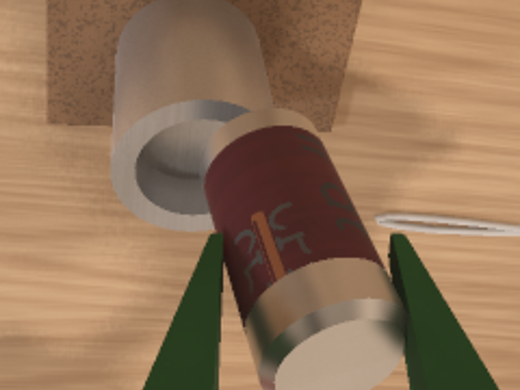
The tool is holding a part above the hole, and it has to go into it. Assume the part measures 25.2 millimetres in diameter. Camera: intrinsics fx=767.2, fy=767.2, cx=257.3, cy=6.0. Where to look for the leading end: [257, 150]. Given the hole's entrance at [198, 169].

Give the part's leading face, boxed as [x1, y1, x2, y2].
[206, 109, 306, 188]

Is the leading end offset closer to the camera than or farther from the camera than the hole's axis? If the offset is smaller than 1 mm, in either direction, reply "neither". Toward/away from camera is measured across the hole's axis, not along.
Closer

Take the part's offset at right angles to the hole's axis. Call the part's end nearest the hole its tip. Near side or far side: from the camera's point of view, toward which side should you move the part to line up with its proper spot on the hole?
Far side

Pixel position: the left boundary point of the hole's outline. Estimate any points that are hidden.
[135, 178]

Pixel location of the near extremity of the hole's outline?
[191, 120]

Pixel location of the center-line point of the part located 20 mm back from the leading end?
[286, 224]

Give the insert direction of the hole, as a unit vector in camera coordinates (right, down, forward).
[-0.13, -0.51, 0.85]

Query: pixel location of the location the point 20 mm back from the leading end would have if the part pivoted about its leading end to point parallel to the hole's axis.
[271, 224]

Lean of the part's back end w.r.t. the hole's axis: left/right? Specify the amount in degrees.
7.9 deg right

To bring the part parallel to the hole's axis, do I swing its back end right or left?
Left

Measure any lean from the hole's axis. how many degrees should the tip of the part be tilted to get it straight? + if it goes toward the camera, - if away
-2.4°

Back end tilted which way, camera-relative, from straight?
Away from the camera.

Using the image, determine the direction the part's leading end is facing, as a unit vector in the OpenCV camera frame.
[-0.26, -0.52, 0.81]

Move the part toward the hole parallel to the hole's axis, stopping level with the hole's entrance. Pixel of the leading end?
[254, 132]
